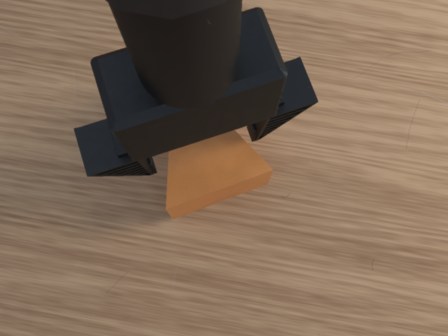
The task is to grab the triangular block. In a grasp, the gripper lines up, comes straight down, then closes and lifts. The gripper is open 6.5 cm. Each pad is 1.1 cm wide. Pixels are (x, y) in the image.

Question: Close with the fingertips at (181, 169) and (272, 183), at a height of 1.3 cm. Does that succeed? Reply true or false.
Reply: false
